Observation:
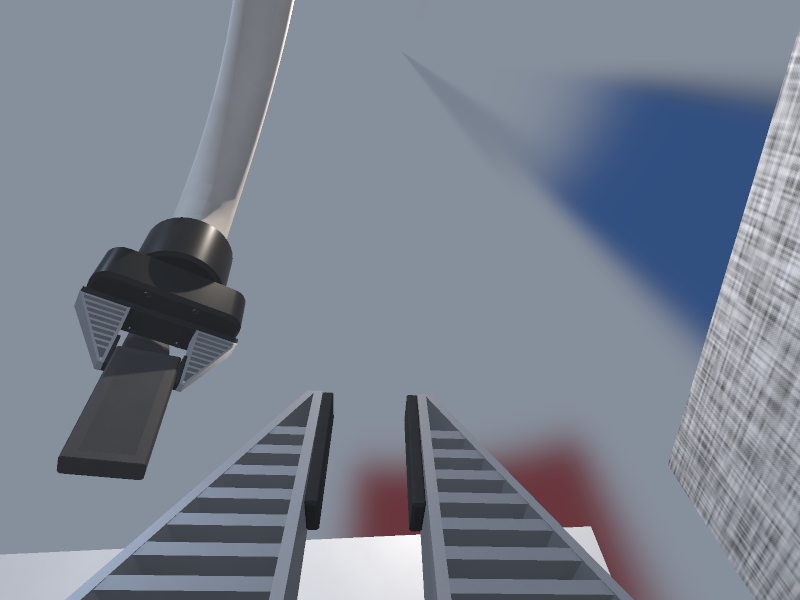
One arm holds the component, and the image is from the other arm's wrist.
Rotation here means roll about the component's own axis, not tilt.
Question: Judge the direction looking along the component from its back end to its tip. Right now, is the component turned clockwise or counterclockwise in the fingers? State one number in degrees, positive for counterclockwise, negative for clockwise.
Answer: -10
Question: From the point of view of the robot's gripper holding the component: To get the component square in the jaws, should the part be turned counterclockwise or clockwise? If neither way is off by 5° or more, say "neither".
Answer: counterclockwise
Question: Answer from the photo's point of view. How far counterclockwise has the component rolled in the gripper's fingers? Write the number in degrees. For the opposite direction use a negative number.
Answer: +10
